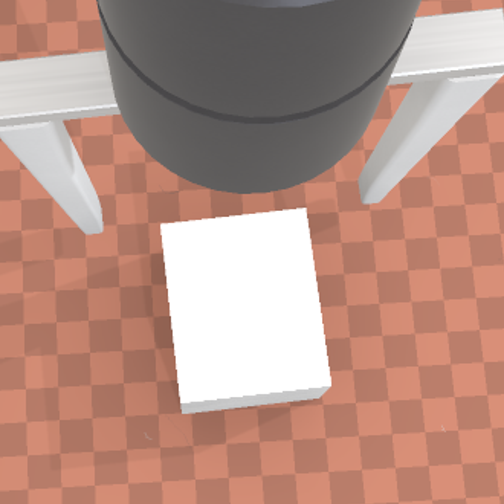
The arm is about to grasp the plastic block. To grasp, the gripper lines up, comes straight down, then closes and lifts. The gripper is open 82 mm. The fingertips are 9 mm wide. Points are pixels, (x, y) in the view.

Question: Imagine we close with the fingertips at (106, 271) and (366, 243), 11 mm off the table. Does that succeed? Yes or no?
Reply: Yes
